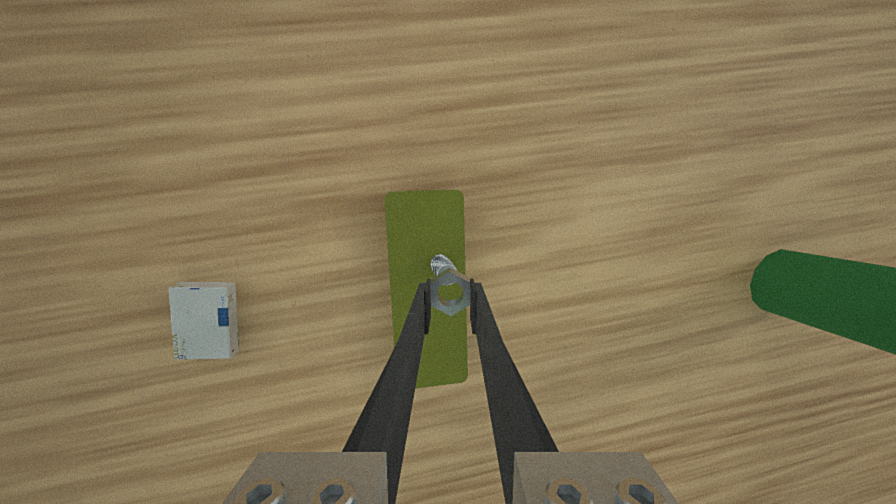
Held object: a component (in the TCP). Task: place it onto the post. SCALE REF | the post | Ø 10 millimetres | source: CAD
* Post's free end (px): [447, 275]
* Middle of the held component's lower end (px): [450, 288]
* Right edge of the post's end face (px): [458, 274]
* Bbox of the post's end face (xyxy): [436, 264, 458, 285]
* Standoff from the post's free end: 7.3 mm
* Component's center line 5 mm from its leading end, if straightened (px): [452, 291]
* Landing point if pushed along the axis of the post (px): [447, 283]
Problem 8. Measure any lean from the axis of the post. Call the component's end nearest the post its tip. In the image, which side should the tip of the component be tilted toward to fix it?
Left
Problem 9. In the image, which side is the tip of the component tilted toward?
Right
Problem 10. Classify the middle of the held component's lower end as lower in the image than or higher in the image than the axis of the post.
Lower
